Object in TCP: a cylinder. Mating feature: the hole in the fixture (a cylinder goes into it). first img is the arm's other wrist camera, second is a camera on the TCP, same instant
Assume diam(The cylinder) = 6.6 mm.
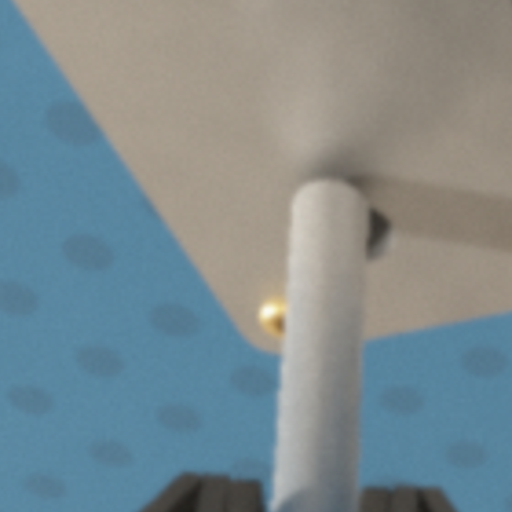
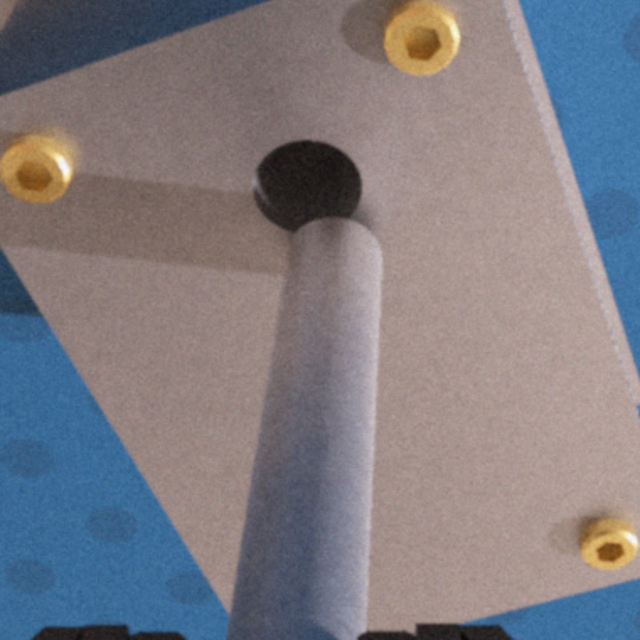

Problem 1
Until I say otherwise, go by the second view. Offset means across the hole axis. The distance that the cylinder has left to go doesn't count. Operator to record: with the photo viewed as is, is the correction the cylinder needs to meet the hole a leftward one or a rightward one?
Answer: Leftward
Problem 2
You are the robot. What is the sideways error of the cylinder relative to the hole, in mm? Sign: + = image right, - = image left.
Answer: +1.9 mm
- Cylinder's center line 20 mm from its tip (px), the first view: [322, 376]
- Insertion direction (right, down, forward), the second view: [-0.01, -0.53, 0.85]
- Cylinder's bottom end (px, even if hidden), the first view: [330, 204]
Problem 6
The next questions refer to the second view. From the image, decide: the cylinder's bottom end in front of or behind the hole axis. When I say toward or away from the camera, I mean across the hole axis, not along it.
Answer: Behind
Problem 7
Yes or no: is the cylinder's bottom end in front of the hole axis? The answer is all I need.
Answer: No
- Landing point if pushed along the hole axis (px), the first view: [332, 194]
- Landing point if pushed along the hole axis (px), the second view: [334, 243]
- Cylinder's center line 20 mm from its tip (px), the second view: [314, 456]
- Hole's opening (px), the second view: [307, 188]
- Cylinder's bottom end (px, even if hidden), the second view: [334, 254]
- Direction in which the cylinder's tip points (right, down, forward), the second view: [0.06, -0.53, 0.85]
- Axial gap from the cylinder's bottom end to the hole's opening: 1.3 mm
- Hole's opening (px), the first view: [355, 233]
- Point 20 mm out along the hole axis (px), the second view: [303, 377]
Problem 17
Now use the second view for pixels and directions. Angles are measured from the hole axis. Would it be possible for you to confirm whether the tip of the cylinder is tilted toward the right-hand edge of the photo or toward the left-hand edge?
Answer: It is tilted toward the right-hand edge.
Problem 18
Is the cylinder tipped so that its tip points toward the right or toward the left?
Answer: Its tip points toward the right.
